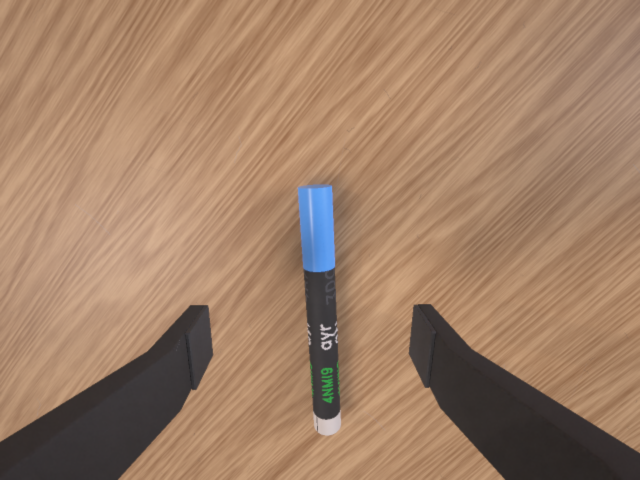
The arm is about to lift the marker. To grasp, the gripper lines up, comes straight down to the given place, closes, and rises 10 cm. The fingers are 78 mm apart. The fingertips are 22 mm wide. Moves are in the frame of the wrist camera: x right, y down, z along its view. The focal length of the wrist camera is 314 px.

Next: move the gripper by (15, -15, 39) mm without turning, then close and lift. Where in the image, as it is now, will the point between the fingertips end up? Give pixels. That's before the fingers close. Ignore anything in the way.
(342, 279)

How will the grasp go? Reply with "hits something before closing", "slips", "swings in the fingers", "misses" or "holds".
holds

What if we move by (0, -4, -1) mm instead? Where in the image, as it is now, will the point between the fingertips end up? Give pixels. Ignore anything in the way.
(311, 320)

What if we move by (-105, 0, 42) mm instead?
(113, 307)

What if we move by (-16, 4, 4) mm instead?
(272, 336)

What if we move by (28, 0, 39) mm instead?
(368, 308)

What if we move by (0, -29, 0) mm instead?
(311, 256)

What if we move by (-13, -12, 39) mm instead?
(287, 284)

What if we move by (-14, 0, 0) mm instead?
(276, 329)

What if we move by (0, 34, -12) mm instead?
(310, 435)
